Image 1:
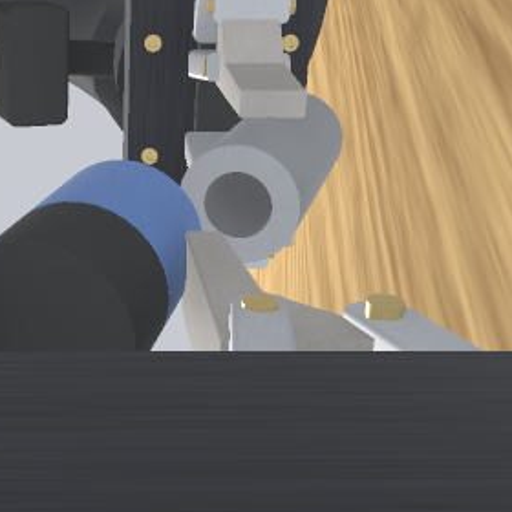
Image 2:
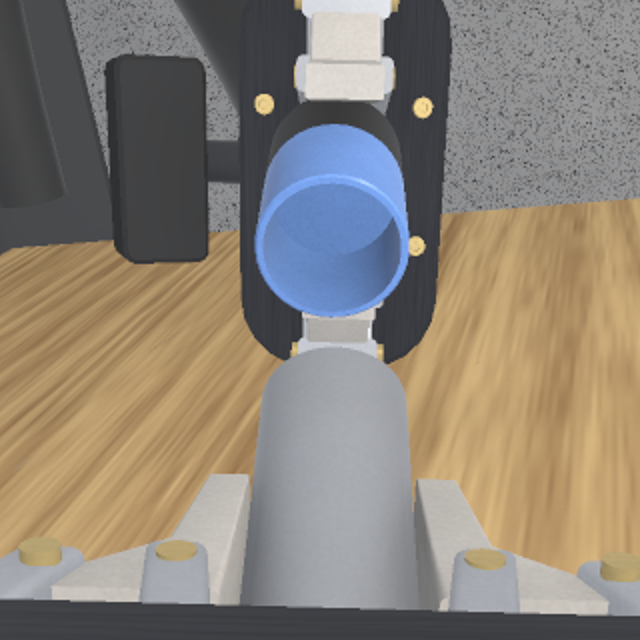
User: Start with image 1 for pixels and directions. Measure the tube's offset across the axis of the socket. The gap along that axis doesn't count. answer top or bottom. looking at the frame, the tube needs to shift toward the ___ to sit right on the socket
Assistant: top
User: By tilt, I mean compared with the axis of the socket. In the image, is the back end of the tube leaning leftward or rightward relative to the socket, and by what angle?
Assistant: Rightward, 4°
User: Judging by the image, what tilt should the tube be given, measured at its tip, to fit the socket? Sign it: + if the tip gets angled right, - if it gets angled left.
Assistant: 4°
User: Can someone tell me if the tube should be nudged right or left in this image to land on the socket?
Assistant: It should be nudged left.
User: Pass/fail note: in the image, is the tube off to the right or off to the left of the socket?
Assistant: Off to the right
